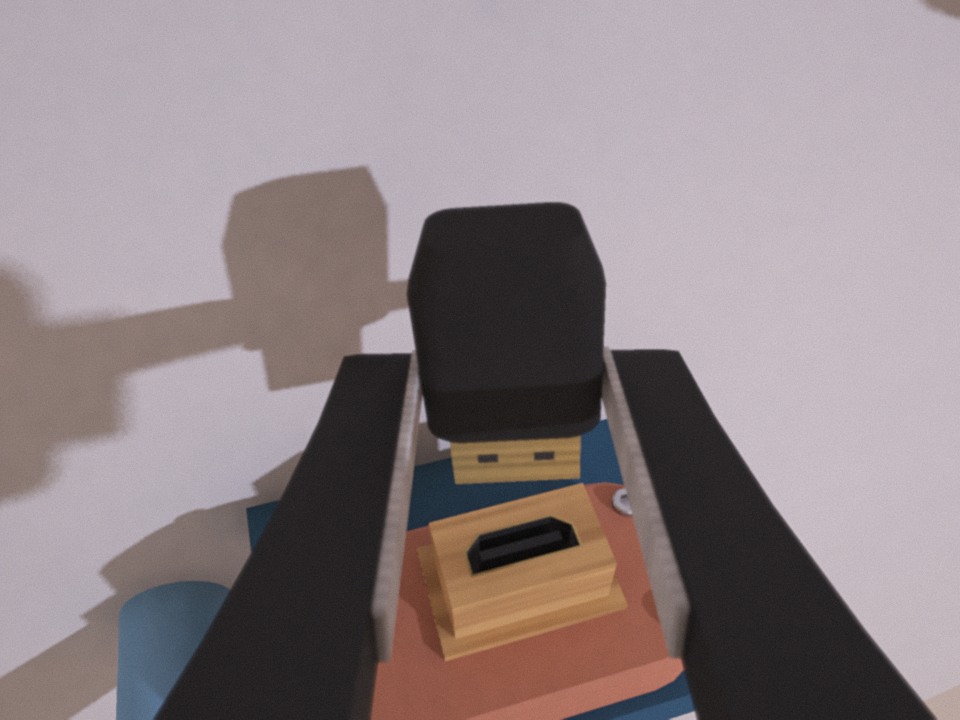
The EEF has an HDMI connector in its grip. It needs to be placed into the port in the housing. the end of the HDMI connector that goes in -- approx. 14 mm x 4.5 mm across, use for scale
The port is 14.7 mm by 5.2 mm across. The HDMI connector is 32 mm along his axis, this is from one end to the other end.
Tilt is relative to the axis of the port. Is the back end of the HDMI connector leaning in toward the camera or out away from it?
away

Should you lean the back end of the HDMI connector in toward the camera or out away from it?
toward

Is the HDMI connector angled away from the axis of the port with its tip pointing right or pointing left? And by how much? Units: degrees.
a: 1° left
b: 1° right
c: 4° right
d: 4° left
c

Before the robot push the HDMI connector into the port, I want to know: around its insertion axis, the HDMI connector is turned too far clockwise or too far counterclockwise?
Too far clockwise
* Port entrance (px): [521, 542]
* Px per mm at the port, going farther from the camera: 6.9
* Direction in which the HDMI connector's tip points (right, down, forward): [0.07, 0.75, 0.66]
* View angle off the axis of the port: 27°
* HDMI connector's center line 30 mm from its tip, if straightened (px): [523, 280]
